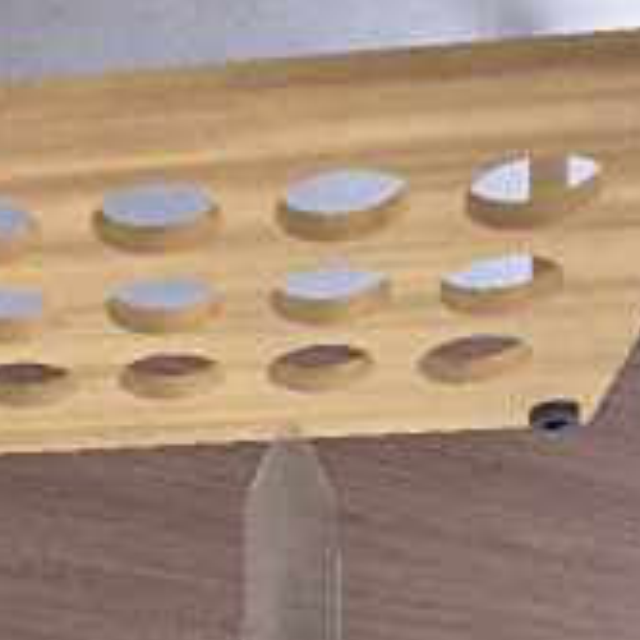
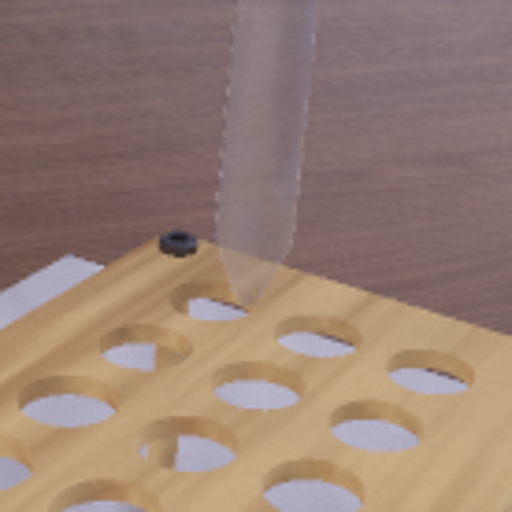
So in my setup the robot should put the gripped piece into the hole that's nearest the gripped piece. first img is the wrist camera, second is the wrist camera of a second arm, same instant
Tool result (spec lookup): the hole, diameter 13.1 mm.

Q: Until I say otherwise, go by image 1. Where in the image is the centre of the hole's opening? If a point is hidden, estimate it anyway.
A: (330,297)

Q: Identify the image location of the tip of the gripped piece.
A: (288,427)

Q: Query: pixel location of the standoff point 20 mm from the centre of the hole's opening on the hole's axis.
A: (332,477)

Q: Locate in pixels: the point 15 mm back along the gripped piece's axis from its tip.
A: (290,563)

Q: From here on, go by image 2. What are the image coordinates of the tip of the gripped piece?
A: (247,302)

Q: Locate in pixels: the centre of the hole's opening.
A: (258,384)

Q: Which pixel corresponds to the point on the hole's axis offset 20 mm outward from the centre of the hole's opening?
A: (271,253)

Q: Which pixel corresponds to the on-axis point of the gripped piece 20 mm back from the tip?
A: (261,161)

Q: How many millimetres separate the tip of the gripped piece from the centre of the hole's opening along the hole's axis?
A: 14 mm

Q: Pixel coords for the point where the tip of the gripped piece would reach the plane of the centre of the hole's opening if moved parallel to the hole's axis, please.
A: (238,397)

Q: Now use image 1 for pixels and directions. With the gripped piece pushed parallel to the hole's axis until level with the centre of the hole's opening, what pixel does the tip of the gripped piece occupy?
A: (287,297)

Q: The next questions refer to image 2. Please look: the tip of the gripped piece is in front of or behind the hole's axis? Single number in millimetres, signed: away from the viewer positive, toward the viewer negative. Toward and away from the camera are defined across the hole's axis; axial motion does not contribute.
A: -4

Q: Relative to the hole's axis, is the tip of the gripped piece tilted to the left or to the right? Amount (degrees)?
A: 0°
